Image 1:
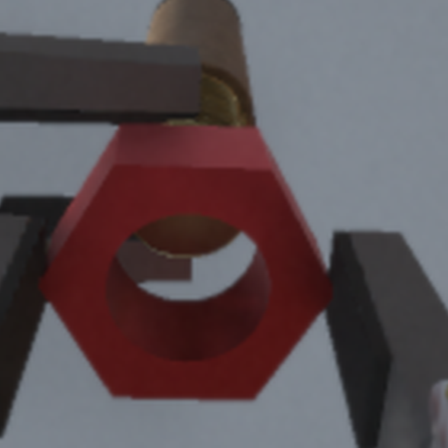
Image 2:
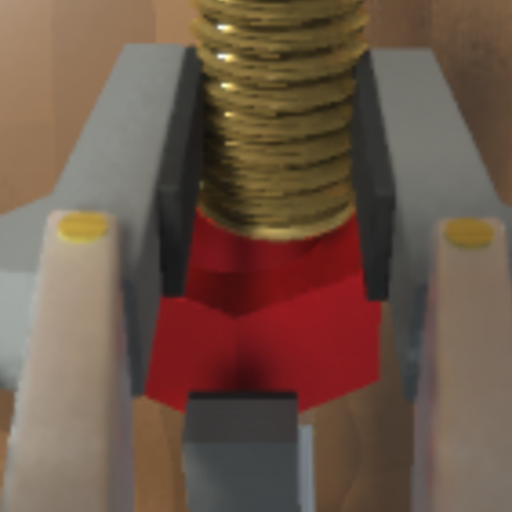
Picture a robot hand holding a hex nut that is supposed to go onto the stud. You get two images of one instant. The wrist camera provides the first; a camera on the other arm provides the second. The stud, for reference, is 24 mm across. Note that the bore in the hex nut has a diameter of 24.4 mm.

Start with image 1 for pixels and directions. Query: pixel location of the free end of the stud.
(186, 199)

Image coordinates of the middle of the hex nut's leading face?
(185, 235)

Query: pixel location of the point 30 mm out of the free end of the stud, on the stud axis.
(182, 284)

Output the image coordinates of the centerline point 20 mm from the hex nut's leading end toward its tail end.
(187, 289)

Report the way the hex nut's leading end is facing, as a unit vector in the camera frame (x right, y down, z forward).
[-0.04, -0.32, 0.95]

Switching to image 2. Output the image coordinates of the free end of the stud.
(275, 202)

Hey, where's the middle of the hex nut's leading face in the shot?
(240, 225)

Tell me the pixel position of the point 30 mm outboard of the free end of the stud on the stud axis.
(273, 371)

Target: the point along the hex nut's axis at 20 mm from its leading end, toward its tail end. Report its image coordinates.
(246, 335)

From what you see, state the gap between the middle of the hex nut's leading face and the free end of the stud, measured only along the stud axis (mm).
3.8 mm

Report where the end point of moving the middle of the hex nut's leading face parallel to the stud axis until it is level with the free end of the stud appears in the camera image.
(240, 201)

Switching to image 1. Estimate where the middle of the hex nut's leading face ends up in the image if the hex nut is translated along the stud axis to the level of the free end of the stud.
(185, 226)

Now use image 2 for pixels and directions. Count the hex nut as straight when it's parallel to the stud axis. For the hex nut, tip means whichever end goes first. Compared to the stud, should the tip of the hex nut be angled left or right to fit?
Right.

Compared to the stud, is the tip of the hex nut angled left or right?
Left.

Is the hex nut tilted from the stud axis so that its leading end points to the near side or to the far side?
near side

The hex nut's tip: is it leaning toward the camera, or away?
toward
